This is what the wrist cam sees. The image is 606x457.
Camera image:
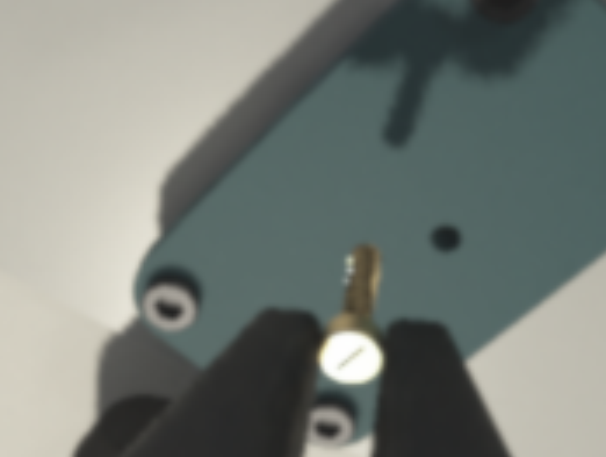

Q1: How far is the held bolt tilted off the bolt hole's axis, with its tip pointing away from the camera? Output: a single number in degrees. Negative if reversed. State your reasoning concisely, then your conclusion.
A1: Tip at (366,254)
10 mm back along its center line: (357,313)
If it were straight, that would be at (358,311)
The difference has a component of 2.5 px further from the camera
At about 8.87 px/mm, that's 2.5 / 8.87 = 0.3 mm
Its tail end leans asin(0.3 / 10) = 2° that way, so its tip points nearer to the camera
=> -2
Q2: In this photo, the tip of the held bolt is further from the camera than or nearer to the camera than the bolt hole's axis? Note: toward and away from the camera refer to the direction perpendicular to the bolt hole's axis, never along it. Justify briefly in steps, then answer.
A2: Tip at (366,254), bolt hole at (446,238)
Gap along the axis ≈ 10.8 mm
Pushed straight in, it lands at (374,202)
Its miss has a component of 29.6 px nearer to the camera
Scale that way ≈ 8.01 px/mm
Offset = 29.6 / 8.01 = 3.7 mm
=> nearer
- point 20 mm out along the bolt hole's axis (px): (441,346)
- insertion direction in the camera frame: [0.08, -0.64, 0.76]
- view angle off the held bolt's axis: 33°
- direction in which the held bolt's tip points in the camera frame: [0.09, -0.66, 0.74]
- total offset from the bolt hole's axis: 8.9 mm
